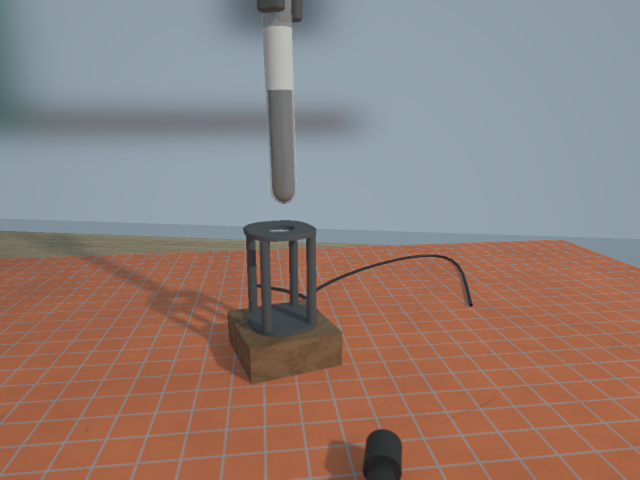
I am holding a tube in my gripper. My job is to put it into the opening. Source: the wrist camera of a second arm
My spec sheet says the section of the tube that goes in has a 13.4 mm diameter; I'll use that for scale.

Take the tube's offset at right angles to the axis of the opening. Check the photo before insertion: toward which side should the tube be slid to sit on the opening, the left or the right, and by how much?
The left, 2.8 mm

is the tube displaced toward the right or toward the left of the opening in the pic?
toward the right
